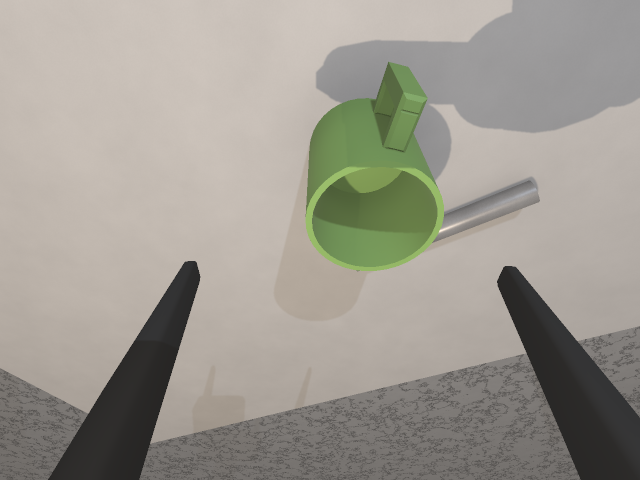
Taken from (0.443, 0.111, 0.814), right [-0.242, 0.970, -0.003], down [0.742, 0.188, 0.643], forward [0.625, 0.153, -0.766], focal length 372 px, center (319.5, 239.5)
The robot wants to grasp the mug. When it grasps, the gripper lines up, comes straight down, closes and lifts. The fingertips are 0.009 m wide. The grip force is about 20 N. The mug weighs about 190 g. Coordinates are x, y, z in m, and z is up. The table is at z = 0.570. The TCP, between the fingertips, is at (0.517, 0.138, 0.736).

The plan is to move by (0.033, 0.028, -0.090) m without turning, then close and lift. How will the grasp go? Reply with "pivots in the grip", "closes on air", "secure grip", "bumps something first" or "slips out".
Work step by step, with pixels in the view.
Open fingertips: (290, 204) and (453, 207)
Their height above the table: 0.076 m
Way in: clear.
The fingers overlap it by 0.008 m from their tips.
Width at the pads: 0.073 m
Once gripped, the pads press on it head-on.
Weight: about 190 g
Center of mass: (368, 168), 0.003 m horizontally from the middle of where it's gripped
The pads can hold that.
Answer: secure grip
